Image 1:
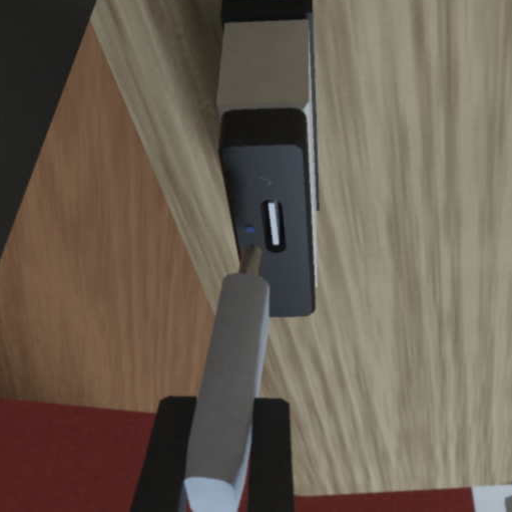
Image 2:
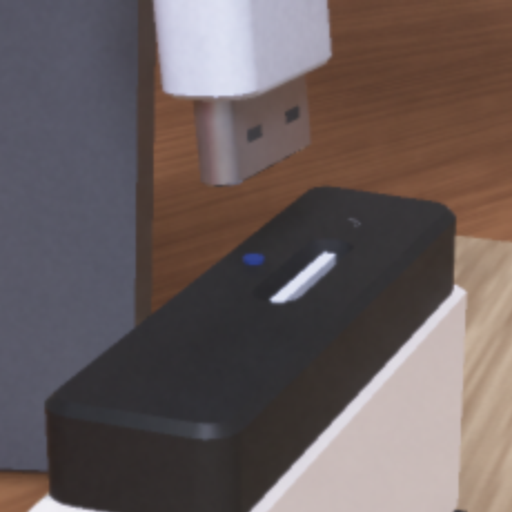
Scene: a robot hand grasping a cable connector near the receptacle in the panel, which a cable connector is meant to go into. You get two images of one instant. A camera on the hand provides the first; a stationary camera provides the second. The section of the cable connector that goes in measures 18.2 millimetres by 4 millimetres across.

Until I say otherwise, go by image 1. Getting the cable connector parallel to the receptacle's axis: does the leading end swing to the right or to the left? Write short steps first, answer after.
Leading end at [253, 270]
30 mm back along its center line: [229, 401]
If it were straight, that would be at [246, 404]
The difference has a component of 17.4 px to the left
At about 5.42 px/mm, that's 17.4 / 5.42 = 3.2 mm
Its rear end leans asin(3.2 / 30) = 6° that way, so its leading end points to the right
So: left

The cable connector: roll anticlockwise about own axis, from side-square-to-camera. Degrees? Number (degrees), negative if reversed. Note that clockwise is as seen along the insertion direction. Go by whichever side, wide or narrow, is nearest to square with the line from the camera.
7

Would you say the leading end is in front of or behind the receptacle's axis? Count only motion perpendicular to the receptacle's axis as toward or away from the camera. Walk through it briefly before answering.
Image 1: leading end at [253, 270], receptacle at [273, 227]
Image 2: leading end at [258, 163], receptacle at [303, 268]
Let g be the gap along the axis, d the offset away from image 1's camera, and s the offset to the right in image 1
s ≈ -4.0 mm
In image 1 it looks 9.1 mm out along the axis: 0.79 g + 0.61 d + 0.01 s = 9.1
In image 2 it looks 9.8 mm out along the axis: 0.94 g - 0.31 d - 0.15 s = 9.8
Solving: g = 10.3 mm, d = 1.6 mm
So: behind

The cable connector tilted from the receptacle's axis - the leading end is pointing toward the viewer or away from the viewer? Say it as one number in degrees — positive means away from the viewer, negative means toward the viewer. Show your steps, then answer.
Leading end at [253, 270]
30 mm back along its center line: [229, 401]
If it were straight, that would be at [246, 404]
The difference has a component of 1.4 px toward the viewer
At about 2.28 px/mm, that's 1.4 / 2.28 = 0.6 mm
Its rear end leans asin(0.6 / 30) = 1° that way, so its leading end points away from the viewer
So: 1

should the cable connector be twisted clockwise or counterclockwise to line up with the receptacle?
counterclockwise

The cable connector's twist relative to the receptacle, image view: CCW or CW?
CW
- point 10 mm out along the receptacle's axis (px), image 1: [272, 265]
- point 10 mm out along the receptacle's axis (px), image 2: [304, 168]
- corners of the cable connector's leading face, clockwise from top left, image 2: [194, 185], [280, 140], [317, 142], [233, 187]
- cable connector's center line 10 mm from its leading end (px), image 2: [248, 56]
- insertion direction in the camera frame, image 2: [-0.08, 0.89, 0.45]
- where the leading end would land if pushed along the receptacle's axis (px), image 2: [258, 266]
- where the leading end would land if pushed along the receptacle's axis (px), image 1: [255, 231]
